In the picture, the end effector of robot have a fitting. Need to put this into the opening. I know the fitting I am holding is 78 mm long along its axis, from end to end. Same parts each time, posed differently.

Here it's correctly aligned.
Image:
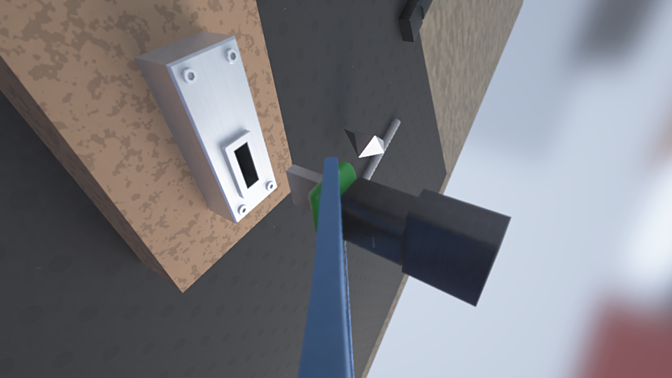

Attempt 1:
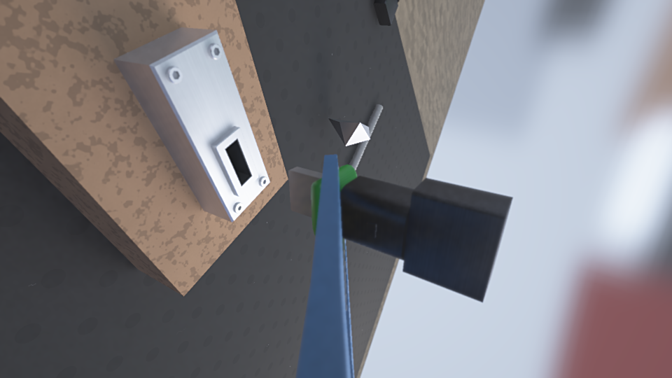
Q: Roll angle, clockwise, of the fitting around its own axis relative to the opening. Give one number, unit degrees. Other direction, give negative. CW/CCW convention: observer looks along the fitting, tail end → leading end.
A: 19
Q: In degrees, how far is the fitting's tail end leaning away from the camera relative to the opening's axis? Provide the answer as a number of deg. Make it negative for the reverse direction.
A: -5
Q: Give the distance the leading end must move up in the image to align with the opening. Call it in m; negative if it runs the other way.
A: 0.0034
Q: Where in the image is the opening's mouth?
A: [239, 163]
